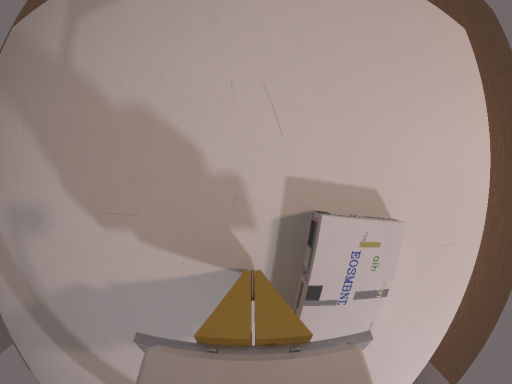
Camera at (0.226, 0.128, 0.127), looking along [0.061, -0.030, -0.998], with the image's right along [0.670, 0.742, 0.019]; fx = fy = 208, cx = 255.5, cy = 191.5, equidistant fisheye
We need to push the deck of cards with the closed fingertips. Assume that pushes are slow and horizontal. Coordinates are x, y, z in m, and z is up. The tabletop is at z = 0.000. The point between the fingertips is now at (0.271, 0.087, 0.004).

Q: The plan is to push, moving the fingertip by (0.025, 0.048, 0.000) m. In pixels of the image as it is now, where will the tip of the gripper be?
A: (332, 251)

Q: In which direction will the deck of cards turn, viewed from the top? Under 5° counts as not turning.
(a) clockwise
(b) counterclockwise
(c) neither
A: a

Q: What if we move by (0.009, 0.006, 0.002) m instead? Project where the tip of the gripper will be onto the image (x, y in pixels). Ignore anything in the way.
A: (269, 278)
